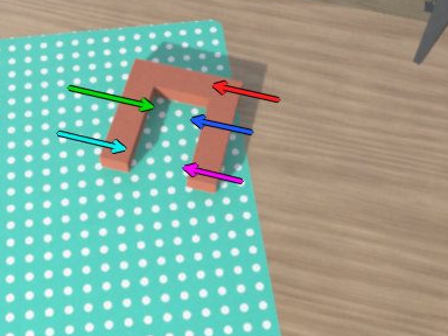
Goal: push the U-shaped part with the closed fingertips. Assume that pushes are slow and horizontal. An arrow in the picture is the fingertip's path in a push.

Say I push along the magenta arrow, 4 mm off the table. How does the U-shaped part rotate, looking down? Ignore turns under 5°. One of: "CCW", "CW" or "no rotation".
CW
